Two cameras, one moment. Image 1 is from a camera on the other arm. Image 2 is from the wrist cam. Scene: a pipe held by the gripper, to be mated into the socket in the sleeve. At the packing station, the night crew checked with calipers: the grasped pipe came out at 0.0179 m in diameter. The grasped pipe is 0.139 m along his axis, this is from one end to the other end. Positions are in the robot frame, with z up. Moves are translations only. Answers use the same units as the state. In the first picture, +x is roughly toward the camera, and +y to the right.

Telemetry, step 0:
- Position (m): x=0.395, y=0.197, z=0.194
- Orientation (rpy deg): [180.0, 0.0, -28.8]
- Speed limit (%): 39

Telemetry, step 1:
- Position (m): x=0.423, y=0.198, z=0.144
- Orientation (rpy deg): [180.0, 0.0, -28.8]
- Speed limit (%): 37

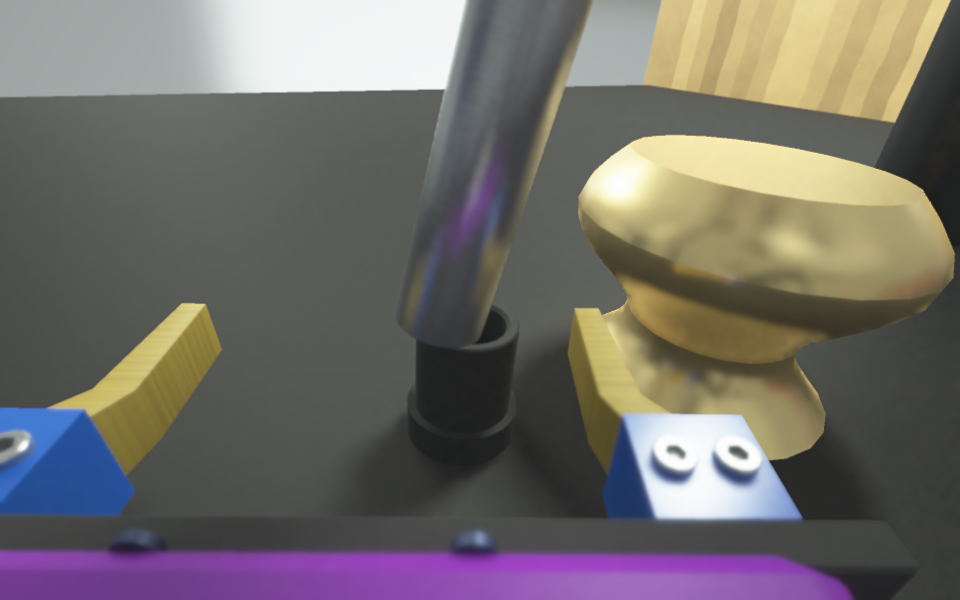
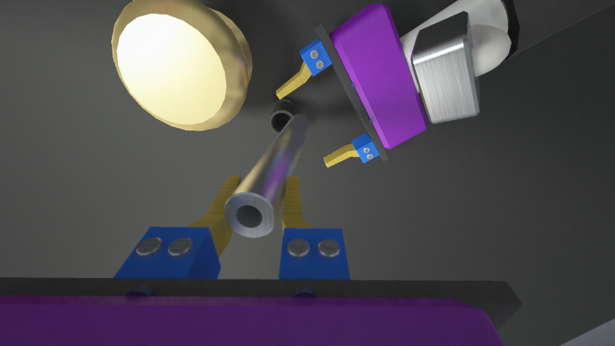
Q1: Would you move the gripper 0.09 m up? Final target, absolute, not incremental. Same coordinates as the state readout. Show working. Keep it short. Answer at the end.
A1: Now at x=0.423, y=0.198, z=0.144
Move by x=0.000, y=0.000, z=0.090
x: 0.423 + 0.000 = 0.423
y: 0.198 + 0.000 = 0.198
z: 0.144 + 0.090 = 0.234
Answer: x=0.423, y=0.198, z=0.234
